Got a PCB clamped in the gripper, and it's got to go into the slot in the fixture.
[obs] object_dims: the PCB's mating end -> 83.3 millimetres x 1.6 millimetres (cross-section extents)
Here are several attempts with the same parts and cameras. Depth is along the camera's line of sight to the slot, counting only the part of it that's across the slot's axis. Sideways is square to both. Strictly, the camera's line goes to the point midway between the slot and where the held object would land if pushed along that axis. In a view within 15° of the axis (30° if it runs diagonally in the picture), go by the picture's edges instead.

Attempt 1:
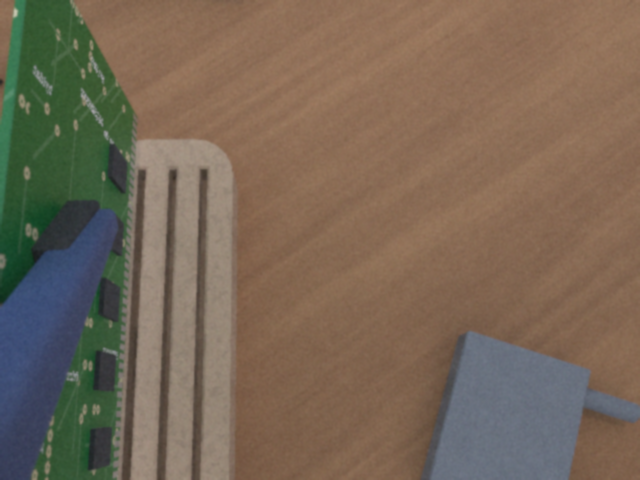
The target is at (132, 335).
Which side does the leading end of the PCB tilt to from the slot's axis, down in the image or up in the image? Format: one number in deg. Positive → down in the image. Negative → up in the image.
0
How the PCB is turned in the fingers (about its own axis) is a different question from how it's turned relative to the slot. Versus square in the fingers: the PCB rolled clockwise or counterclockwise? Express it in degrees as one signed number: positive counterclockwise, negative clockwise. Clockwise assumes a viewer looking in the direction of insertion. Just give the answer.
0
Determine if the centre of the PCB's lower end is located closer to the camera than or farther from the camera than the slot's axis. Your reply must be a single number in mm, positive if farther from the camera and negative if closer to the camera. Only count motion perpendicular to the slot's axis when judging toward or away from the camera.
4.7
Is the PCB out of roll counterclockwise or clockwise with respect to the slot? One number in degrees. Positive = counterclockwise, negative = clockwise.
0
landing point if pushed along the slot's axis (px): (135, 294)
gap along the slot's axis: 9.5 mm

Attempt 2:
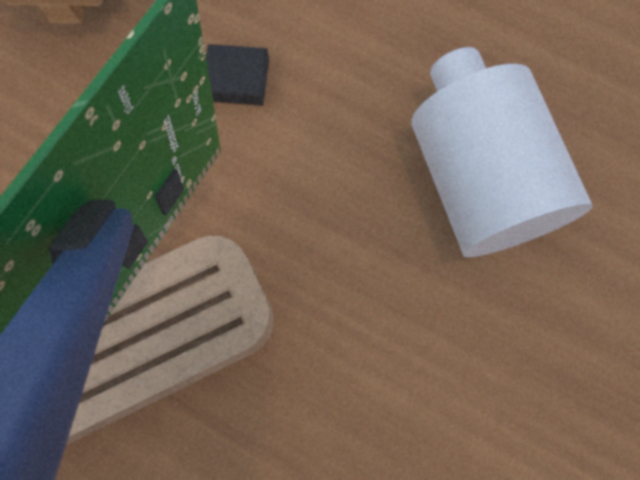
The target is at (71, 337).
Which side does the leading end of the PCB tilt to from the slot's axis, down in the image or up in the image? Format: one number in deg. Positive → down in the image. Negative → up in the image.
5
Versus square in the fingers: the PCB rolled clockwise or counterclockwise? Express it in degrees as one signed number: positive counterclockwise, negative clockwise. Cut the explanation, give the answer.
-30
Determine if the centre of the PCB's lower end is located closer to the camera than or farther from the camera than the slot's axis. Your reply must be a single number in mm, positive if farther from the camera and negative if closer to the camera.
-17.2
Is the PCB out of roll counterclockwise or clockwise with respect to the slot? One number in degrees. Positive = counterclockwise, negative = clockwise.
35
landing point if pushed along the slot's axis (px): (150, 310)
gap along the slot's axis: 24.7 mm
